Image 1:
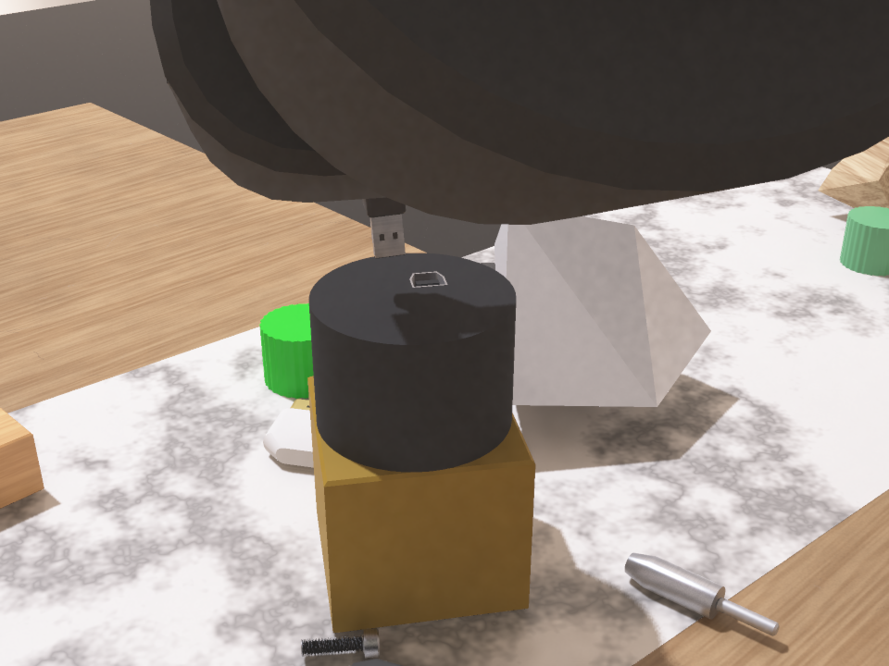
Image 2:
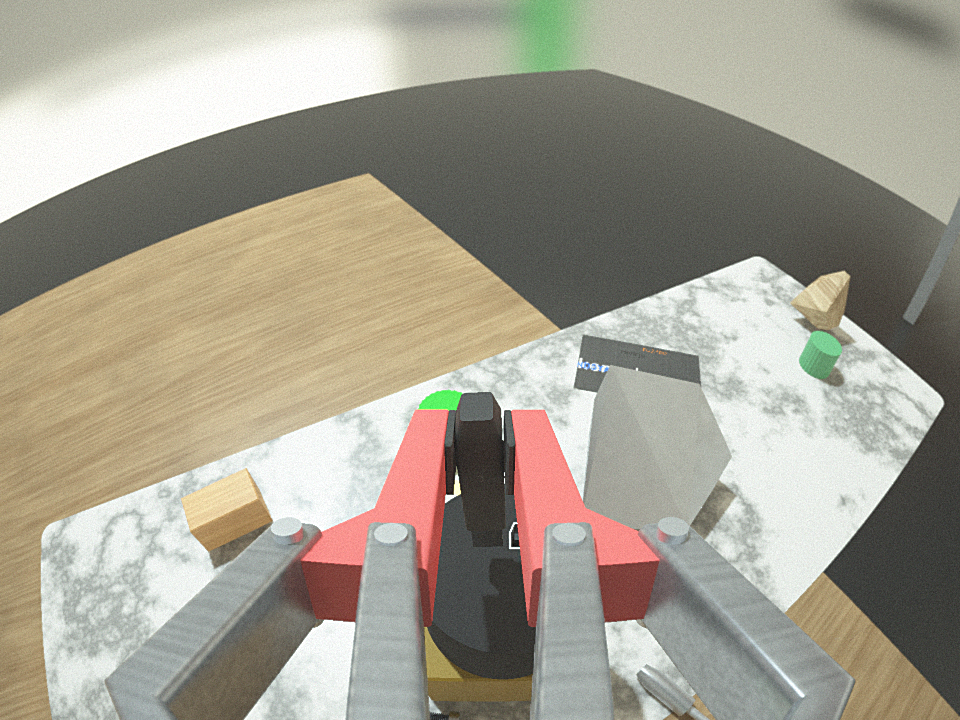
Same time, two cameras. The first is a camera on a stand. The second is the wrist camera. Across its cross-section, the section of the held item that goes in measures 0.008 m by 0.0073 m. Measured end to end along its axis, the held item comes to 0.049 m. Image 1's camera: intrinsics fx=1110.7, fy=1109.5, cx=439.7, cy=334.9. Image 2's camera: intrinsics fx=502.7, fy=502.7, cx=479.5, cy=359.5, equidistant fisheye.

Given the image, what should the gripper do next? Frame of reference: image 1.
Swing the held item's top 4° to the right and 6° toward the viewer, pivoting on its tip. Shift the held item 10 mm to the right and 8 mm away from the viewer. Then push it straight in.
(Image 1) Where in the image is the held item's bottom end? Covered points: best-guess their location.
(388,252)
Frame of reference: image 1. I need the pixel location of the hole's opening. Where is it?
(427,279)
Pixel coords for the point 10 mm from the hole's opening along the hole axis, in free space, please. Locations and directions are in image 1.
(427,246)
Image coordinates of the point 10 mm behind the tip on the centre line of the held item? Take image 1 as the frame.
(385,216)
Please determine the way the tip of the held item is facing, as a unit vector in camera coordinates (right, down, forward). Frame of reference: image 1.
[0.08, 0.92, 0.39]
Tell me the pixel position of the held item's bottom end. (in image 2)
(488,536)
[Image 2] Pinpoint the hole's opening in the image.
(525,535)
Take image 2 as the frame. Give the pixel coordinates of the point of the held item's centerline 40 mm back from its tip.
(479,435)
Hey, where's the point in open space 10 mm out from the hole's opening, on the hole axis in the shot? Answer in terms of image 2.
(527,519)
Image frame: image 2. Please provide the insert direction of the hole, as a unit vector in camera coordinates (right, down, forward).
[0.00, 0.73, 0.68]
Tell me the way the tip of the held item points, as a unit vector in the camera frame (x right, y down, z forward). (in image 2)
[0.06, 0.80, 0.60]
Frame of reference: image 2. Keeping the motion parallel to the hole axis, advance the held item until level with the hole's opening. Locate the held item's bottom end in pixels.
(487,553)
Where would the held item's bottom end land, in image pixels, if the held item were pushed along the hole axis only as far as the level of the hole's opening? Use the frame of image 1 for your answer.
(389,292)
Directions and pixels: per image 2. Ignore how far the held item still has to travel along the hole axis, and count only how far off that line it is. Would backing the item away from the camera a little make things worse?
No
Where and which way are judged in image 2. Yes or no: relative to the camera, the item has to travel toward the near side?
No
